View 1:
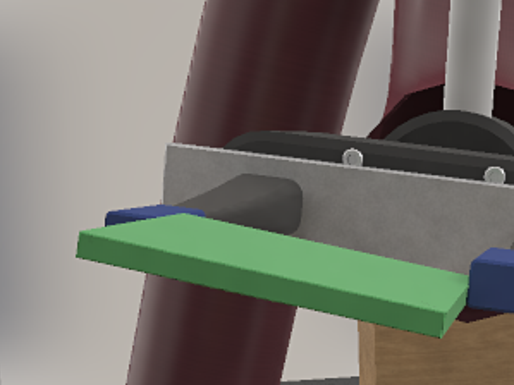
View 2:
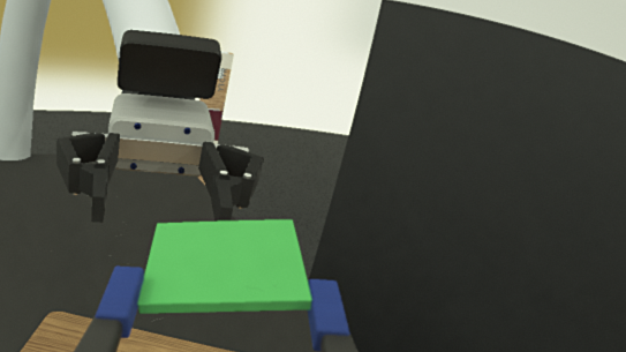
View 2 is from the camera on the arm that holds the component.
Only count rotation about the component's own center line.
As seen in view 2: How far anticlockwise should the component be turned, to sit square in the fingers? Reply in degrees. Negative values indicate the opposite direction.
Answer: -5
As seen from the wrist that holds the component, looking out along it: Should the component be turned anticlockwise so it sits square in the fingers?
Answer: no
